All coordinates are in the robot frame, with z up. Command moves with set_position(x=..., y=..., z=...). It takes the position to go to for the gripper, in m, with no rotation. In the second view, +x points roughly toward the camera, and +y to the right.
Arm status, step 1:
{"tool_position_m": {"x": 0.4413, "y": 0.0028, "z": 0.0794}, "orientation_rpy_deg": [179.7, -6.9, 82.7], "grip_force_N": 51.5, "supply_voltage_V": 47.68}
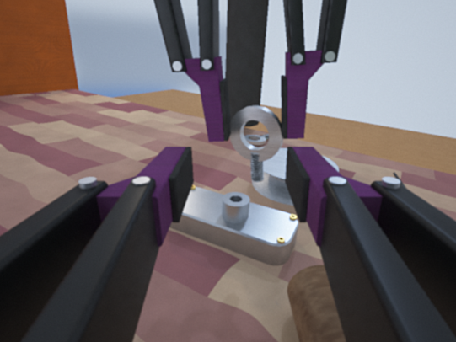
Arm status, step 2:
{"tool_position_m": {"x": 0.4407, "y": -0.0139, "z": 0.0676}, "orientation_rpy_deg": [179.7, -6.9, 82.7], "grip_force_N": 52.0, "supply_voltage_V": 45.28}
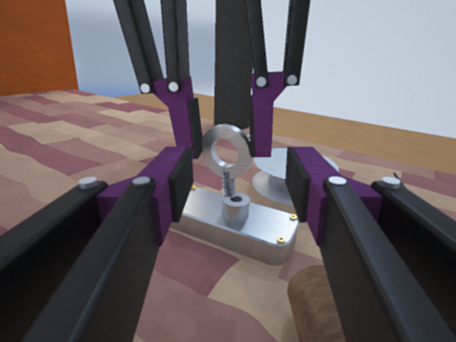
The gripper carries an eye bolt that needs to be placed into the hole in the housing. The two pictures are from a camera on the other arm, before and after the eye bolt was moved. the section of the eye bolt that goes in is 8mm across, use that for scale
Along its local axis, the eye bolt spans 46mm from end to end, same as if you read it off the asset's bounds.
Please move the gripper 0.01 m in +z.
set_position(x=0.4407, y=-0.0139, z=0.0776)

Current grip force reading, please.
52.0 N

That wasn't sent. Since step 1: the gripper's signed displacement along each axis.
{"x": -0.0006, "y": -0.0167, "z": -0.0118}

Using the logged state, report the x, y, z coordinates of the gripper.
{"x": 0.4407, "y": -0.0139, "z": 0.0676}
